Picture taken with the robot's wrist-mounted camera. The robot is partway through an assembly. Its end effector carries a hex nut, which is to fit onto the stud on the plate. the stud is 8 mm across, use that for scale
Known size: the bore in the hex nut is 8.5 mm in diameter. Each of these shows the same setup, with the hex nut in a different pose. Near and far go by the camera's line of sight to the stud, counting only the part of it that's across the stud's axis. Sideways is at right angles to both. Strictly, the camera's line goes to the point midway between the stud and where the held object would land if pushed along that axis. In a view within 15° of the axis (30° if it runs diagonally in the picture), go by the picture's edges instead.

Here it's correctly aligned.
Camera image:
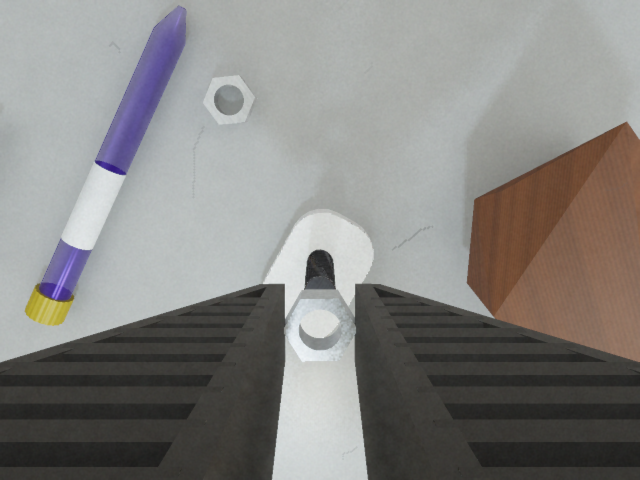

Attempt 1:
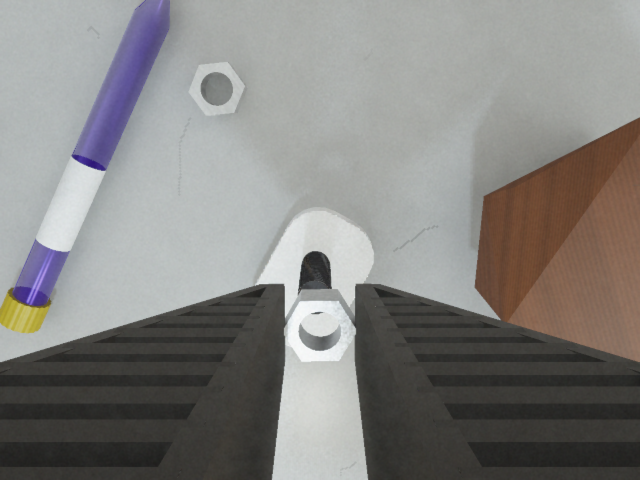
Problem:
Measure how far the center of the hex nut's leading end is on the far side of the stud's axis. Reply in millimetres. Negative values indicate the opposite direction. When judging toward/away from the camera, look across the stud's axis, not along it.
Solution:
2
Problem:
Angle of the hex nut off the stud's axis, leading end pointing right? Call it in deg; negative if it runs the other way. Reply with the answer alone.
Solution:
1
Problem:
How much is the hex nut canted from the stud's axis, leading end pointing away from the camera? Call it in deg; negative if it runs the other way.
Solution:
-4
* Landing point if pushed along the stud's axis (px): (320, 306)
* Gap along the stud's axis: 7 mm

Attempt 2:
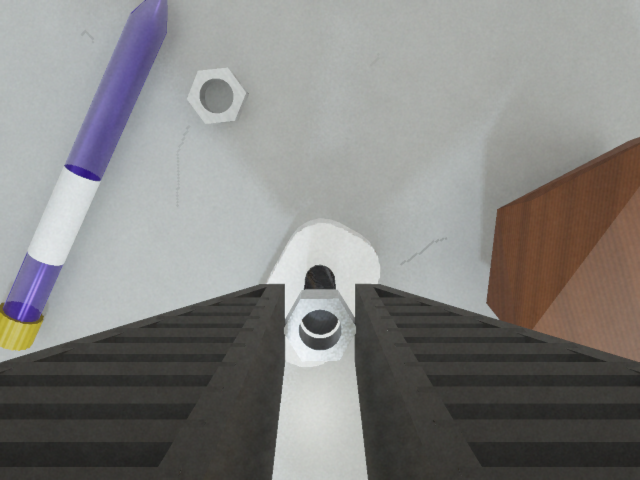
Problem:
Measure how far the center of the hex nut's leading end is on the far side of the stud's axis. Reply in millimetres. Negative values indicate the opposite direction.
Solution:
0
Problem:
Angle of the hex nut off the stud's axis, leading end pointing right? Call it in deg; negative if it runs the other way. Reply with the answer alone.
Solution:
0
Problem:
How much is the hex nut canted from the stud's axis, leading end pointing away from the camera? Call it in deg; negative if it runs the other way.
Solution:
0
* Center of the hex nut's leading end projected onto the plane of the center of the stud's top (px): (320, 318)
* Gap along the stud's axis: 0 mm

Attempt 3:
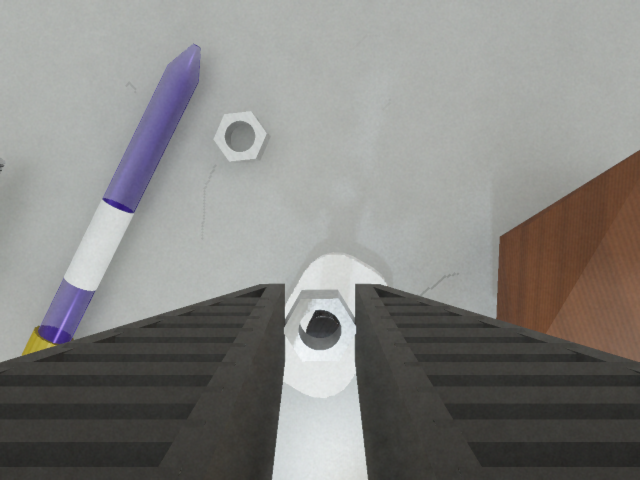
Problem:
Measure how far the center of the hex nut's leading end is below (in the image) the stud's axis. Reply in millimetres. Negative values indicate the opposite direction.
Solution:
-4
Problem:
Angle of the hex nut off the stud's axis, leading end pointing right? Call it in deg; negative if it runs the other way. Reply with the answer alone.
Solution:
-5
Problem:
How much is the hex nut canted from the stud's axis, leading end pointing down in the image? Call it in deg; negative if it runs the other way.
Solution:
-8
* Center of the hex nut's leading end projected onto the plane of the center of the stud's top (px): (321, 314)
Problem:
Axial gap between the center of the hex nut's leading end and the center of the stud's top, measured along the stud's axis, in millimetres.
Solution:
Hard to tell when looking along the axis: probably 0 to 7 mm. A side view would settle it.

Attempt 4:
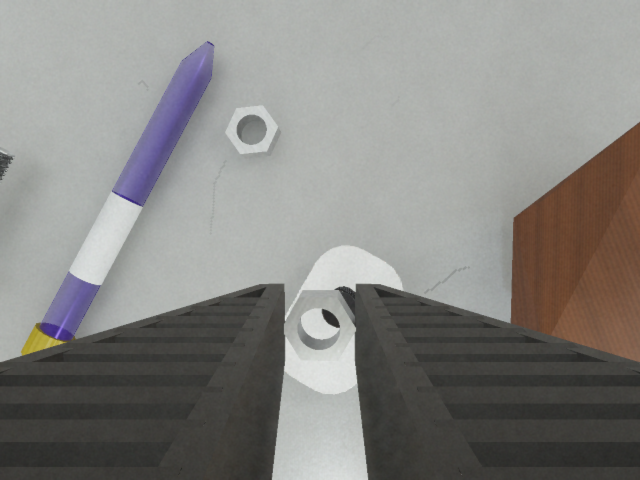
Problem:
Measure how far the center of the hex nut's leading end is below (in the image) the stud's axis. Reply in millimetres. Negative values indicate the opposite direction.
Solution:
2
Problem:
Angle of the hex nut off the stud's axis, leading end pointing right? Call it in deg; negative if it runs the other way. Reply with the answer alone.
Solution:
0
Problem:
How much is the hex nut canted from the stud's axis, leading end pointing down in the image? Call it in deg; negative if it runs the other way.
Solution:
-11
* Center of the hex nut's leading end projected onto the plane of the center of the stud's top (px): (322, 318)
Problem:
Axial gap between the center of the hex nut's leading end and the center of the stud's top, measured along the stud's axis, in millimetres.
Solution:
Hard to tell when looking along the axis: probably 0 to 5 mm. A side view would settle it.

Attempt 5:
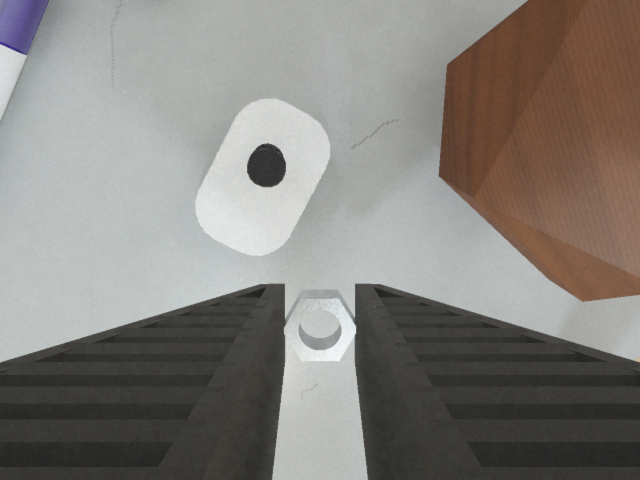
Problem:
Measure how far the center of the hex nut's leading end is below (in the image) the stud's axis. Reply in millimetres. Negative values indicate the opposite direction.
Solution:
31
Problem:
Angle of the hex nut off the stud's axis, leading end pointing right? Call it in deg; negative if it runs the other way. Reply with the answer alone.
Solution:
5
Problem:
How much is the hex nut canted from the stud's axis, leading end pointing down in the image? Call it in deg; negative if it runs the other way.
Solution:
0
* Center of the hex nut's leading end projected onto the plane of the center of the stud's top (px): (319, 317)
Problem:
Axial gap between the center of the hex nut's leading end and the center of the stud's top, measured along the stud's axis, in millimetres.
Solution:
Hard to tell when looking along the axis: probably 0 to 3 mm. A side view would settle it.

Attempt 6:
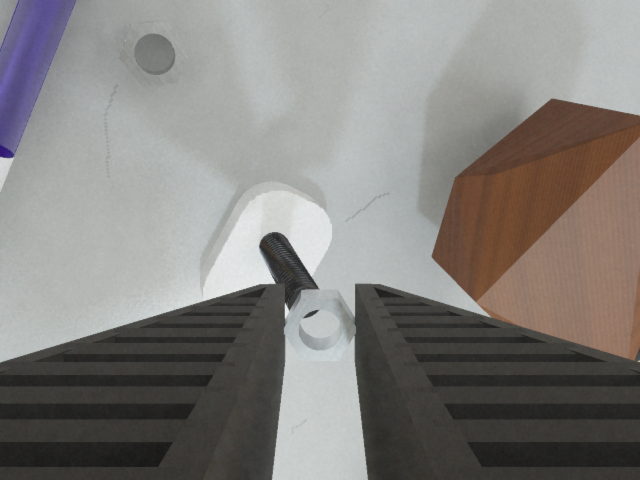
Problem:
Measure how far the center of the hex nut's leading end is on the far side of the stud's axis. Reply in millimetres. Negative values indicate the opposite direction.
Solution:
4
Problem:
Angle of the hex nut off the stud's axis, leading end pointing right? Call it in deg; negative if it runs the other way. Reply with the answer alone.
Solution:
10
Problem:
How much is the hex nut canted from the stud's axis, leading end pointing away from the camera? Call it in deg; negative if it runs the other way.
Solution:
18
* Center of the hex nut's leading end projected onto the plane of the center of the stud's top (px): (316, 313)
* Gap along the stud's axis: 2 mm

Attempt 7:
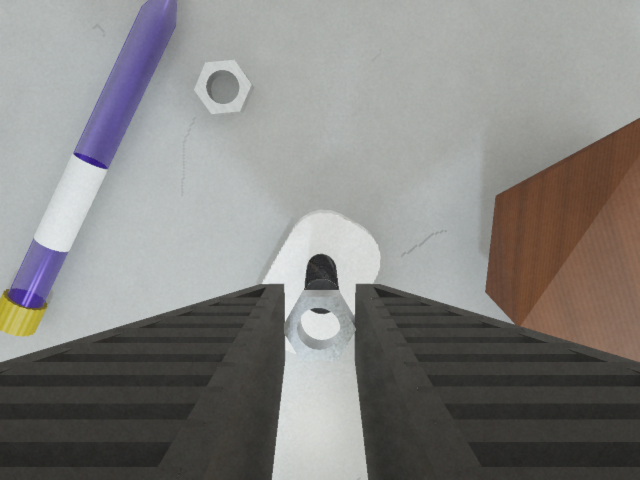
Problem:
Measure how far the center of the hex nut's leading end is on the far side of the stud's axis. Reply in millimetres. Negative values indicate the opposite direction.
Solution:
4
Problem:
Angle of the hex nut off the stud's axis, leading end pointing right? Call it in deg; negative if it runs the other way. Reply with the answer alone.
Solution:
5
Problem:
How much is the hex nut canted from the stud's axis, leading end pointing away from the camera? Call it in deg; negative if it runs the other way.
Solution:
2
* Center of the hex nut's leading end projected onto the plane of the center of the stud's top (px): (321, 316)
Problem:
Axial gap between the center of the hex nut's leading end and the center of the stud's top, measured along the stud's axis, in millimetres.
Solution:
Hard to tell when looking along the axis: probably 0 to 5 mm. A side view would settle it.
